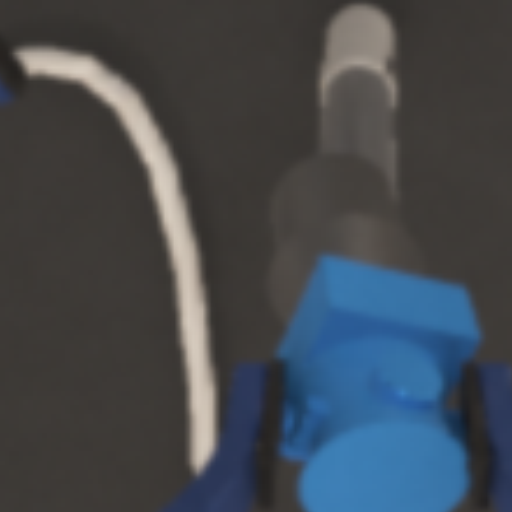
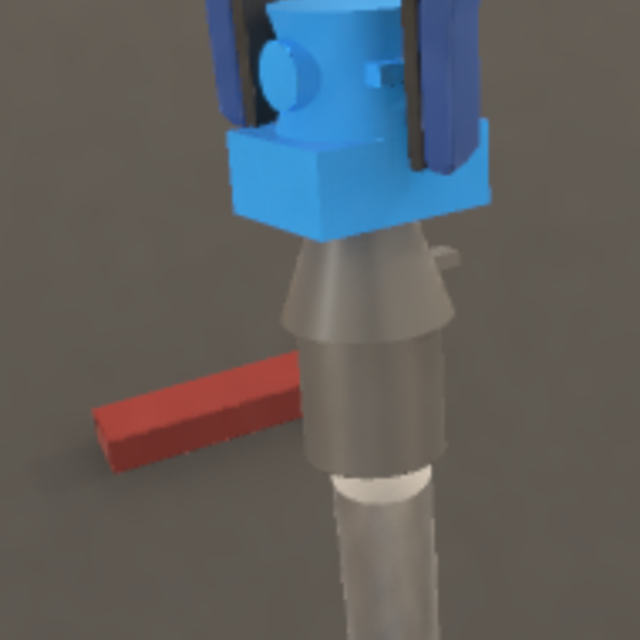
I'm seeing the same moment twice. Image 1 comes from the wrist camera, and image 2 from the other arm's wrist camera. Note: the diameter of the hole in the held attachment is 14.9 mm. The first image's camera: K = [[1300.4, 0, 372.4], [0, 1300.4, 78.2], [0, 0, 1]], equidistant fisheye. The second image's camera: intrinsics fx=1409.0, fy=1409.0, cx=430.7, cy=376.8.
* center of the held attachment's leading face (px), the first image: [332, 203]
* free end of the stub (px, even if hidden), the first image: [354, 214]
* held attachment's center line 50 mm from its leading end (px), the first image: [376, 438]
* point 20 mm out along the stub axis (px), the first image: [352, 267]
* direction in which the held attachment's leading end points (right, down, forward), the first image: [-0.13, -0.48, 0.87]
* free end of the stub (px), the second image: [381, 471]
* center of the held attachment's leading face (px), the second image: [375, 450]
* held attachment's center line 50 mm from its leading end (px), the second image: [353, 66]
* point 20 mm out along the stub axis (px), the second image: [372, 352]
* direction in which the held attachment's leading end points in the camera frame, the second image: [0.04, 0.93, 0.35]
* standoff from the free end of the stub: 0.86 cm
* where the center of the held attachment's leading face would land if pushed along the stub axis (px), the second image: [379, 500]
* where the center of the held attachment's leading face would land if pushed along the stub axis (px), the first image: [334, 182]
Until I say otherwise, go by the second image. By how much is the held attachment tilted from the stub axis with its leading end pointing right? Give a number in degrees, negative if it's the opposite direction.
-1
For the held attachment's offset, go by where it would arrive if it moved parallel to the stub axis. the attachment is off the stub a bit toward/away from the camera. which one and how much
toward, 6.2 mm
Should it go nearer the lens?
No
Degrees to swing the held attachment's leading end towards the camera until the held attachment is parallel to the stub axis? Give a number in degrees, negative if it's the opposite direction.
-14
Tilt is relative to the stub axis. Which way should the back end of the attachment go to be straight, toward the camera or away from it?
Toward the camera, by 14°.
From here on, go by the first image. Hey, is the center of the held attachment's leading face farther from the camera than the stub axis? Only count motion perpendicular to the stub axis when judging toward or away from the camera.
no
